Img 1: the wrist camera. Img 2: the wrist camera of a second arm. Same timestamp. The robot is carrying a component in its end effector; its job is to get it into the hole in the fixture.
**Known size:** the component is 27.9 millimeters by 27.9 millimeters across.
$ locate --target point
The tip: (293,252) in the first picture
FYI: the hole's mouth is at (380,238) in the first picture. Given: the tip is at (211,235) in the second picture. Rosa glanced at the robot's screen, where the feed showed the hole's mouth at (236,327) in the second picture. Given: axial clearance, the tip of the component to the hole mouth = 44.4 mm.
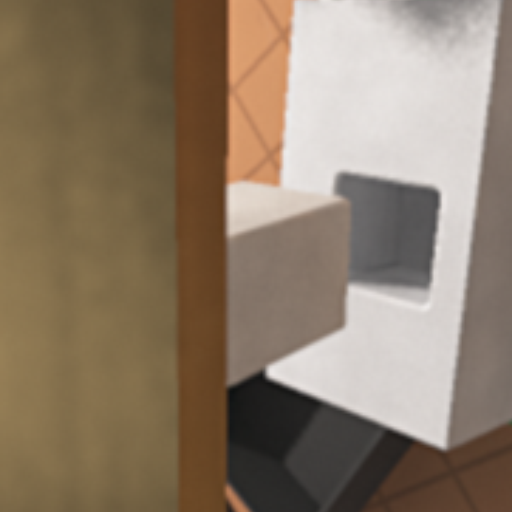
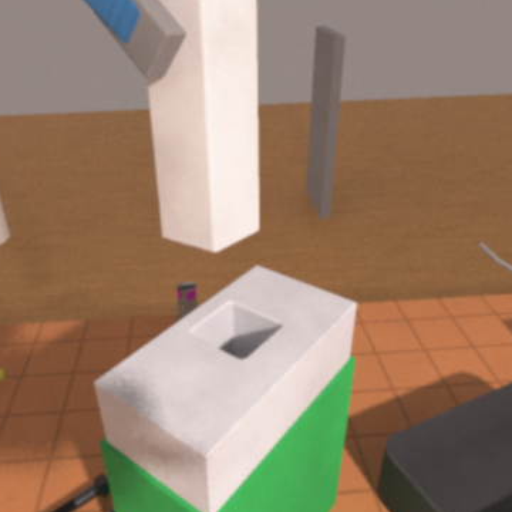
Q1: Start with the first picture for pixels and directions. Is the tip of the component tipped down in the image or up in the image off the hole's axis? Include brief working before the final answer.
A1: Tip at (293,252)
10 mm back along its center line: (264,263)
If it were straight, that would be at (261,258)
The difference has a component of 5.1 px down in the image
At about 4.87 px/mm, that's 5.1 / 4.87 = 1.0 mm
Its back end leans asin(1.0 / 10) = 6° that way, so its tip points up in the image
Final answer: Up
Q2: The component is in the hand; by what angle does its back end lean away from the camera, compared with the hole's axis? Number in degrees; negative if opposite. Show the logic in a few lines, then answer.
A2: If it were straight, the component would be seen about 40° from end-on
It's seen about 38° from end-on
Its back end leans 40 - 38 = 2° toward the camera, so its tip points away from the camera
Final answer: -2
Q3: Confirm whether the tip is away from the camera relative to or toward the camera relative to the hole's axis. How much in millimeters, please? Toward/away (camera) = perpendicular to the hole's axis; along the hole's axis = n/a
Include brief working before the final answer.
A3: The first picture: tip at (293,252), hole at (380,238)
The second picture: tip at (211,235), hole at (236,327)
Let g be the gap along the axis, d the offset away from the first picture's camera, and s the offset downward in the first picture
s ≈ -0.6 mm
In the first picture it looks 17.8 mm out along the axis: 0.57 g + 0.82 d = 17.8
In the second picture it looks 36.3 mm out along the axis: 0.79 g - 0.19 d + 0.59 s = 36.3
Solving: g = 44.2 mm, d = -9.0 mm
Final answer: Toward, 9.0 mm
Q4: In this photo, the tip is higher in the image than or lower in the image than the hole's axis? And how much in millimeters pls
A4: Higher, 0.6 mm
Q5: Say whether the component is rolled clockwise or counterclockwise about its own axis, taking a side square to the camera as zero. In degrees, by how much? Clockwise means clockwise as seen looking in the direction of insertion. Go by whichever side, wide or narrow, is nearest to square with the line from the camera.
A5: Clockwise, 28 deg
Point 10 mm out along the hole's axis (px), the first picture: (356,243)
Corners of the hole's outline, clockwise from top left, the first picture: (337,173), (440,189), (426,308), (327,280)
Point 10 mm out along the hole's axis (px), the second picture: (235,309)
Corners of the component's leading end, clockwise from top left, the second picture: (165,238), (207,220), (256,231), (215,253)
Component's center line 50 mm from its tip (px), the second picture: (203,102)
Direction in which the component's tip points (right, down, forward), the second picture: [0.04, 0.90, 0.43]
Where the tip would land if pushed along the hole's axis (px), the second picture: (215,324)
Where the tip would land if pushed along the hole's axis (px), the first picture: (412,229)
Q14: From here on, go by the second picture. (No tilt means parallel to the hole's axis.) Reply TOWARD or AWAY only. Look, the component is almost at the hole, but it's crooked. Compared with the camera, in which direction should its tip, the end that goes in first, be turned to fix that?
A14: AWAY
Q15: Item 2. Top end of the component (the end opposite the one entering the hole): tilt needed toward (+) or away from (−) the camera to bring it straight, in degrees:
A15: 7°
